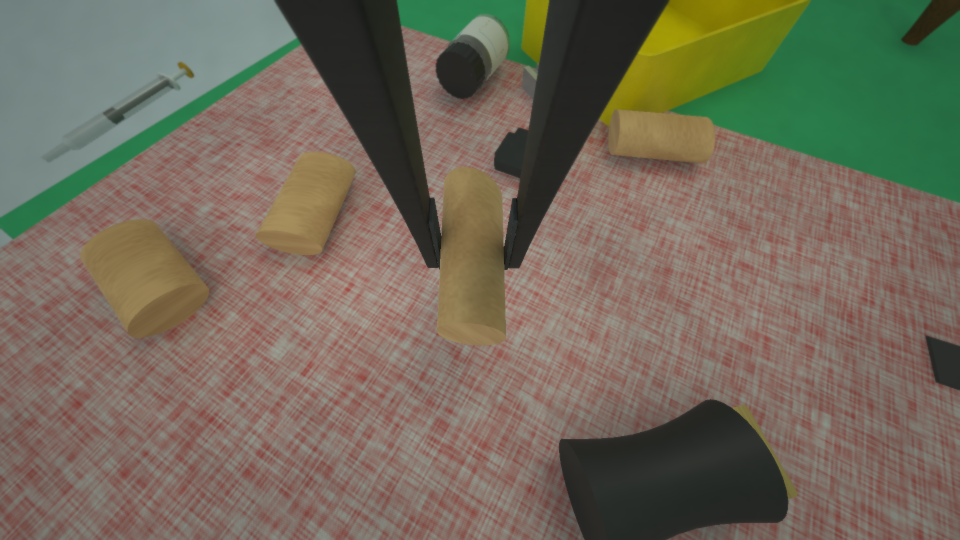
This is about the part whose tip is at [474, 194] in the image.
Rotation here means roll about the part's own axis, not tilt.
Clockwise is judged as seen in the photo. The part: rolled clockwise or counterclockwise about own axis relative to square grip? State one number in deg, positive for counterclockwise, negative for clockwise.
18
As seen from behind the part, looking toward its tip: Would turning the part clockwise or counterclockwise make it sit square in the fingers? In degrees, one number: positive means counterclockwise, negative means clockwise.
-18
